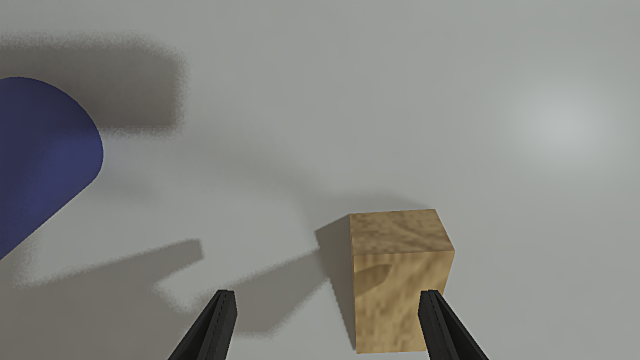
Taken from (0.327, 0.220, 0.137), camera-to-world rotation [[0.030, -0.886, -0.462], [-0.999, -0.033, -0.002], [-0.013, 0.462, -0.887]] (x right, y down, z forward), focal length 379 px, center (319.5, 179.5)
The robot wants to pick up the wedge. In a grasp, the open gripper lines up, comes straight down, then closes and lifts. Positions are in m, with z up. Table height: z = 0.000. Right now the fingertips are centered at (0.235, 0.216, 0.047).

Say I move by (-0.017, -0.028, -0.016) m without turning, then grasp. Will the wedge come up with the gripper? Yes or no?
No
